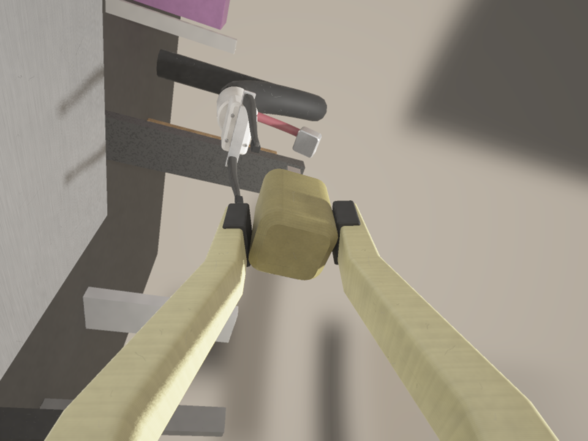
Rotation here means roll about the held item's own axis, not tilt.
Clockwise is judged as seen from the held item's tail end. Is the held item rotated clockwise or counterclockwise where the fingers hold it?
Clockwise

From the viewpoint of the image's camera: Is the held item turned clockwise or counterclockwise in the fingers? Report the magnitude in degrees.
Clockwise, 19 degrees
